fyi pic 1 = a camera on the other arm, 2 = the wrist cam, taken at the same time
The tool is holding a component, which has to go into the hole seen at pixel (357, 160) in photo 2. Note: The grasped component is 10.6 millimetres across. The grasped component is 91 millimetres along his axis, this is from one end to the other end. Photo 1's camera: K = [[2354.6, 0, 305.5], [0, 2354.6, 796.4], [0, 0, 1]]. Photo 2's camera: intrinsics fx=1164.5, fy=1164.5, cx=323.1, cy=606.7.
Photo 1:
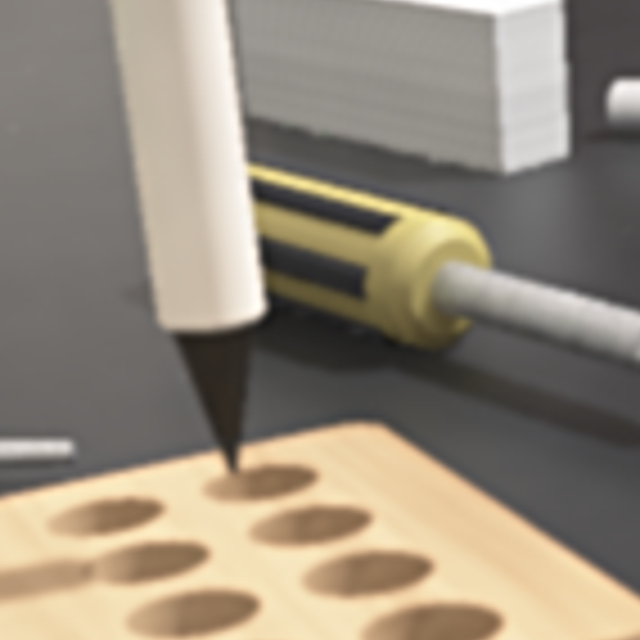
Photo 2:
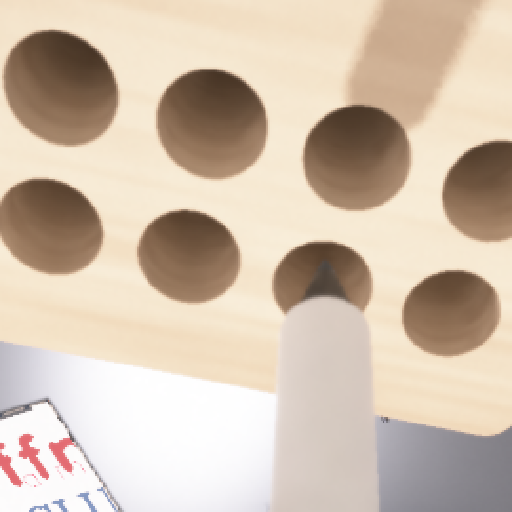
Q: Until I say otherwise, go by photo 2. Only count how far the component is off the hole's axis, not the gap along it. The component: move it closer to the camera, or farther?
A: Closer
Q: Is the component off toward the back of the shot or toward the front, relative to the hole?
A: Toward the back
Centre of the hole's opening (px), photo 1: (146, 562)
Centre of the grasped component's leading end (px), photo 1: (233, 471)
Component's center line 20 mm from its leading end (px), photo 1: (206, 279)
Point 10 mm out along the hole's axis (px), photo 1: (131, 470)
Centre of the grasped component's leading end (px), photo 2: (325, 263)
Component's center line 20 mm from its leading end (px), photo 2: (325, 355)
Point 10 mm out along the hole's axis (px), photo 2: (358, 198)
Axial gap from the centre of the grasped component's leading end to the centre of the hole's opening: 8.0 mm
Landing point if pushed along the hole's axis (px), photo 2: (325, 231)
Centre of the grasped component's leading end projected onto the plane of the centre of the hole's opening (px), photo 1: (243, 545)
